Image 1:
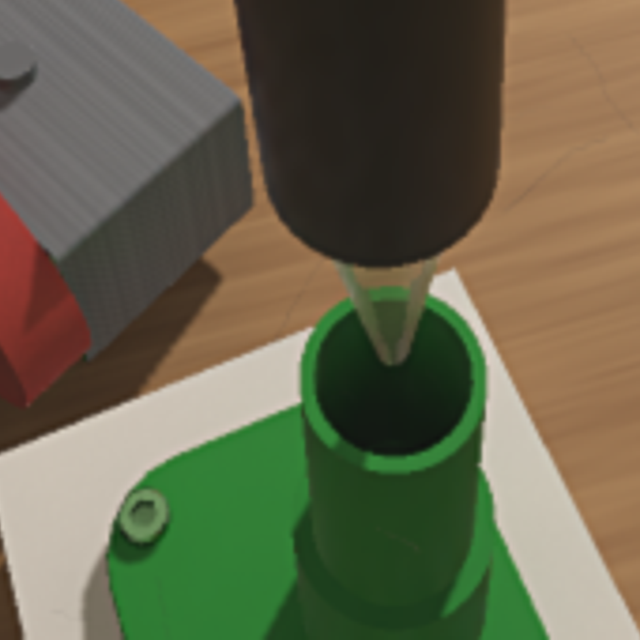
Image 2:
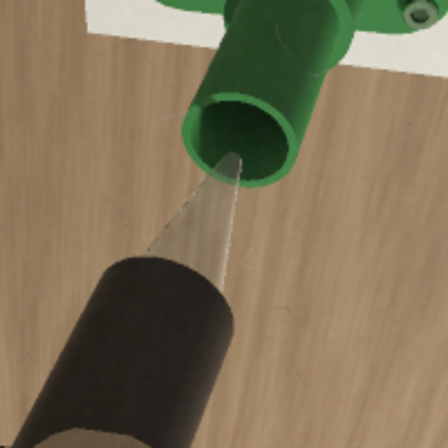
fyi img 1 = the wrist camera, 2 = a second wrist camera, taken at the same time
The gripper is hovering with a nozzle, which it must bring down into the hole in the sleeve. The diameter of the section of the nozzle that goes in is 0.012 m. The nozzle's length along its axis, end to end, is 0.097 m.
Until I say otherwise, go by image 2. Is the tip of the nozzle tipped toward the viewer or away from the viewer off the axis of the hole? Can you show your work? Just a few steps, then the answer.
If it were straight, the nozzle would be seen about 41° from end-on
It's seen about 40° from end-on
Its rear end leans 41 - 40 = 1° toward the viewer, so its tip points away from the viewer
Answer: Away
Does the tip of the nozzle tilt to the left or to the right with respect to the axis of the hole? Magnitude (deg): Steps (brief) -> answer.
Tip at [232, 159]
30 mm back along its center line: [162, 314]
If it were straight, that would be at [166, 321]
The difference has a component of 5.7 px to the left
At about 8.95 px/mm, that's 5.7 / 8.95 = 0.6 mm
Its rear end leans asin(0.6 / 30) = 1° that way, so its tip points to the right
Answer: 1 degree right
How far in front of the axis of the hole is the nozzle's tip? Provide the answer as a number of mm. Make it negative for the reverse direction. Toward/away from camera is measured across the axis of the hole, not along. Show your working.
Image 2: tip at [232, 159], hole at [238, 141]
Image 1: tip at [392, 350], hole at [393, 375]
Let g be the gap along the axis, d the offset away from image 2's camera, and s the offset to the right in image 2
s ≈ 0.2 mm
In image 2 it looks 2.5 mm out along the axis: 0.65 g + 0.76 d = 2.5
In image 1 it looks 0.0 mm across the axis (right is positive): 0.99 d - 0.11 s = 0.0
Solving: g = 3.8 mm, d = 0.0 mm
Answer: 0.0
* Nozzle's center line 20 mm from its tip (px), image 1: [385, 227]
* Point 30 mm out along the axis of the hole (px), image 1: [392, 177]
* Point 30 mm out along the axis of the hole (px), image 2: [174, 297]
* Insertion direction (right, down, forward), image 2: [0.36, -0.60, 0.72]
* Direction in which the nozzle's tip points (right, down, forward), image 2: [0.37, -0.57, 0.73]
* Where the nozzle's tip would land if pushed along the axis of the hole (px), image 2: [240, 142]
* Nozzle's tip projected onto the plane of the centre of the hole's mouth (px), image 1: [392, 372]
